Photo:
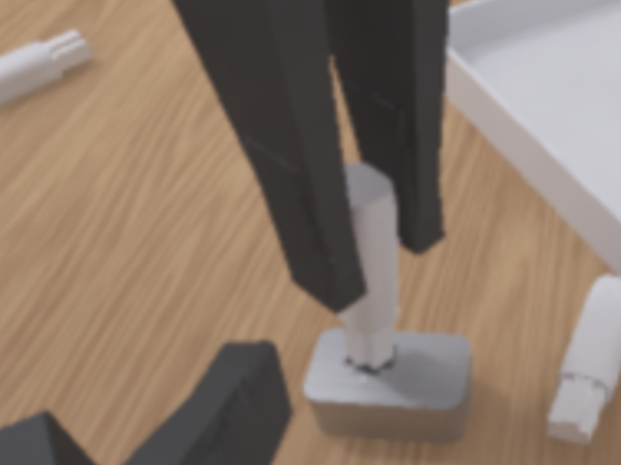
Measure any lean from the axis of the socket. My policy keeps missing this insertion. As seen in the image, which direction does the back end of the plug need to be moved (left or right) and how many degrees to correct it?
Left, 6.4 degrees
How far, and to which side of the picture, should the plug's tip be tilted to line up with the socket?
6.4° to the right
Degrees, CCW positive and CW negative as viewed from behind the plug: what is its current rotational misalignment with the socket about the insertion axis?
-37.4°
